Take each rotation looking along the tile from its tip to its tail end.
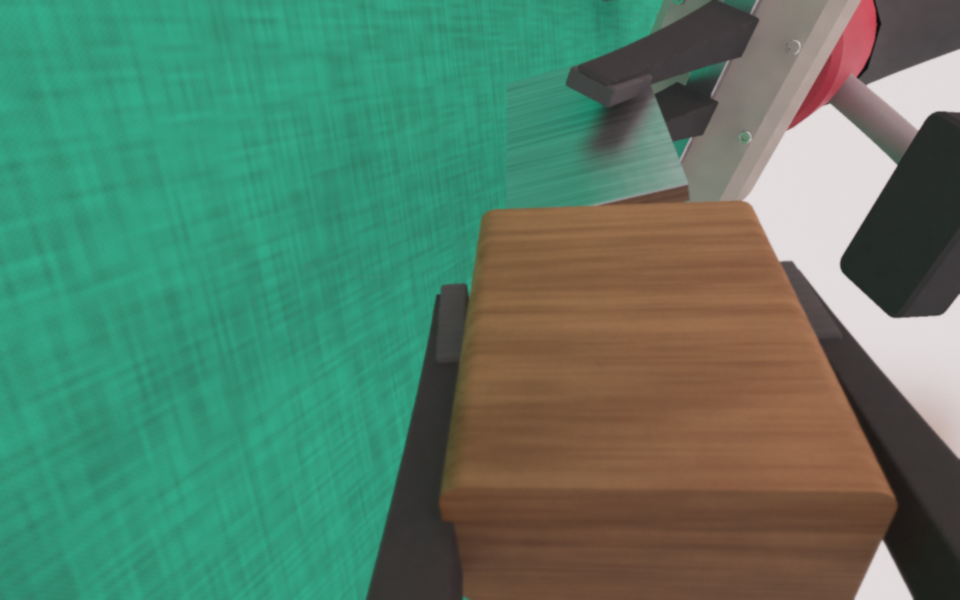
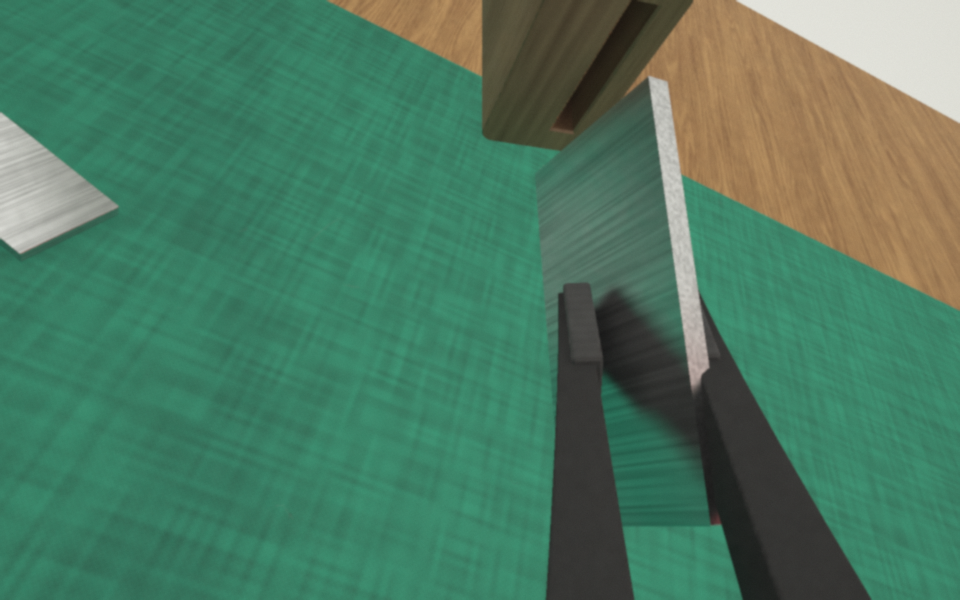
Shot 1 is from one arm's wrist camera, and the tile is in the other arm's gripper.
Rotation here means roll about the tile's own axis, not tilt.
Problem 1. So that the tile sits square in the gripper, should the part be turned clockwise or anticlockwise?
clockwise
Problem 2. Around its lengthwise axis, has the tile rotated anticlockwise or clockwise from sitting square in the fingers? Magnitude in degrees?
anticlockwise, 31°
